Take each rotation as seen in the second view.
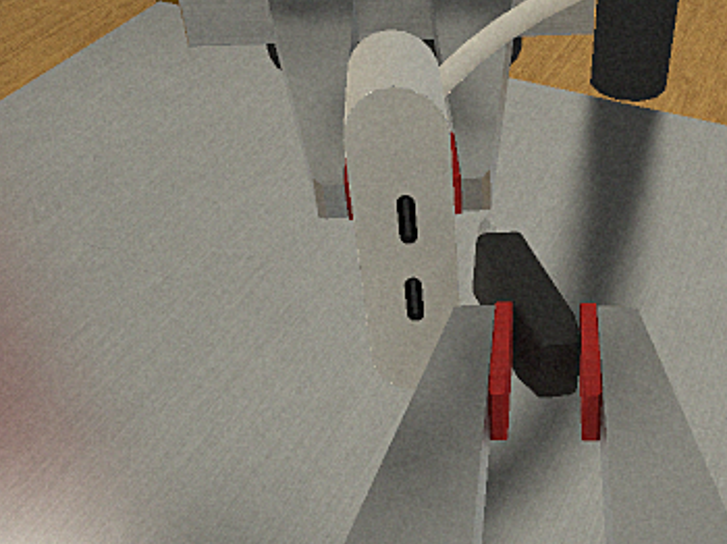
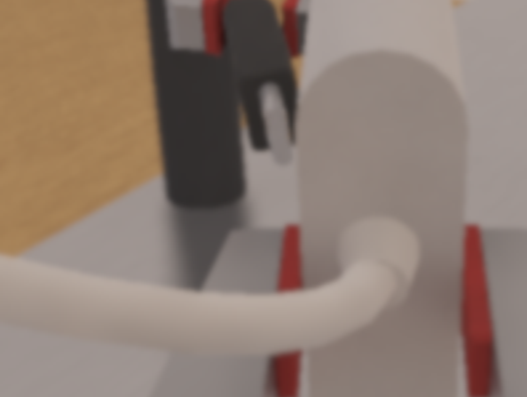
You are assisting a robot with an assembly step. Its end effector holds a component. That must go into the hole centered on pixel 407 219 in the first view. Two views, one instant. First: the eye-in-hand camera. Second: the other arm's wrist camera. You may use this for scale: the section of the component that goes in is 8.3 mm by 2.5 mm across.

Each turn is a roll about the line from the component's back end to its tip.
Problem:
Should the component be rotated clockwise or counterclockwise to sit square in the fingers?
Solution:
Clockwise
